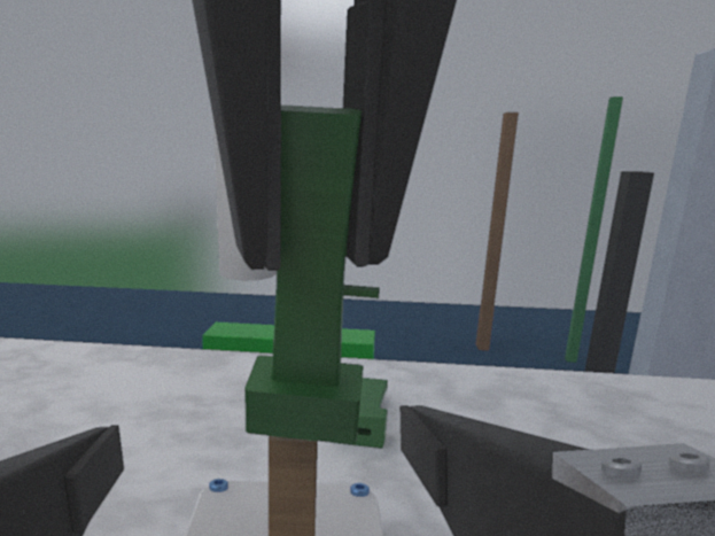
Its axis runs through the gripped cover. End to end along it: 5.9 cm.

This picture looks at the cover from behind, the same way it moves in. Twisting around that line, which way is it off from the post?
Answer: Clockwise.
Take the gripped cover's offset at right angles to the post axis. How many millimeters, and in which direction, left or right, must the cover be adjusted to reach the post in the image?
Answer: 2.2 mm, left
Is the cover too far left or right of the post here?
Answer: right
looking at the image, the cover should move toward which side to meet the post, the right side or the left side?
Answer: the left side
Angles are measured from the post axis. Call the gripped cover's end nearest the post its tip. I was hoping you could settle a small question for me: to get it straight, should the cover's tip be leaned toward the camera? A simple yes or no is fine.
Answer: Yes
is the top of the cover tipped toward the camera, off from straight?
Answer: yes
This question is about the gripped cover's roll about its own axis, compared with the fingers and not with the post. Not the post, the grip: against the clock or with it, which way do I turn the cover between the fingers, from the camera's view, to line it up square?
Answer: against
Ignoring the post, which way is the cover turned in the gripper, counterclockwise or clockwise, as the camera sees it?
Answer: It's turned clockwise in the gripper.
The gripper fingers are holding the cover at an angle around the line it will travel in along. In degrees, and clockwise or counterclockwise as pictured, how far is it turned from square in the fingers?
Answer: 19 degrees, clockwise
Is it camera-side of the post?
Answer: Yes.
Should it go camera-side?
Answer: No.
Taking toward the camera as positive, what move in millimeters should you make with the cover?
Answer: -1.4 mm
